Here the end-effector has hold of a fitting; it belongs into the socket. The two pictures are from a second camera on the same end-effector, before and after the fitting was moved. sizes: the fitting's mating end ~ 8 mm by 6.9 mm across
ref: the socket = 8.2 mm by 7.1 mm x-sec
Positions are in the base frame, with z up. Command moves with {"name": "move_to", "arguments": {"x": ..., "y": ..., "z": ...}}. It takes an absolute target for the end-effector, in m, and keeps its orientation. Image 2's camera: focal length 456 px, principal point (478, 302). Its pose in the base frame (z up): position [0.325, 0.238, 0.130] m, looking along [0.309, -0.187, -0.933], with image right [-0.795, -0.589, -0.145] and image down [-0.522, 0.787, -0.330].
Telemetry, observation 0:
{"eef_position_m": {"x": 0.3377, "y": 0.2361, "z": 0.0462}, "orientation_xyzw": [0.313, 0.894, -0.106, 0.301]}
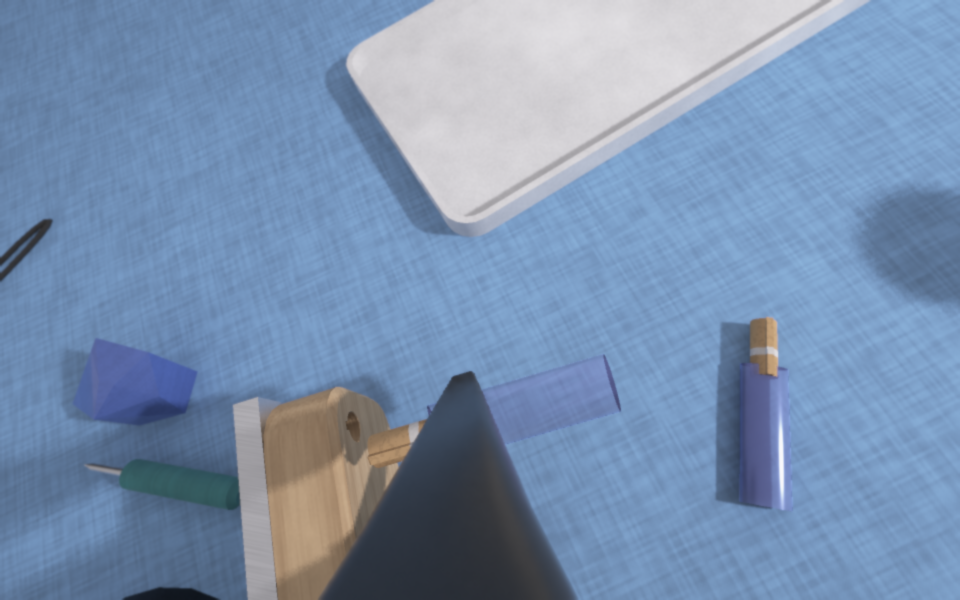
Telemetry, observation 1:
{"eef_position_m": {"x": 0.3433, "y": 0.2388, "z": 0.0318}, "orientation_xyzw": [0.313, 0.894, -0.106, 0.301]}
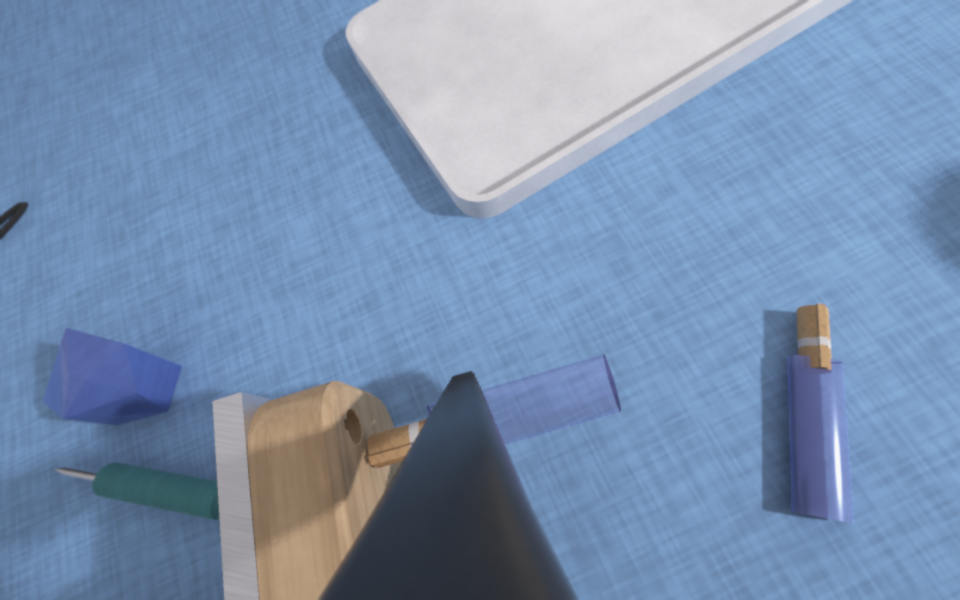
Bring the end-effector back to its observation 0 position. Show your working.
Now at {"x": 0.3433, "y": 0.2388, "z": 0.0318}
Move by {"x": -0.0056, "y": -0.0027, "z": 0.0144}
x: 0.3433 - 0.0056 = 0.3377
y: 0.2388 - 0.0027 = 0.2361
z: 0.0318 + 0.0144 = 0.0462
Answer: {"name": "move_to", "arguments": {"x": 0.3377, "y": 0.2361, "z": 0.0462}}
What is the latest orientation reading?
[0.313, 0.894, -0.106, 0.301]
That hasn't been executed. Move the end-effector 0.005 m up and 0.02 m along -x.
{"name": "move_to", "arguments": {"x": 0.3233, "y": 0.2388, "z": 0.0368}}
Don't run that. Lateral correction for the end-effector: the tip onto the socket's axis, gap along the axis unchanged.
{"name": "move_to", "arguments": {"x": 0.3474, "y": 0.2356, "z": 0.0374}}
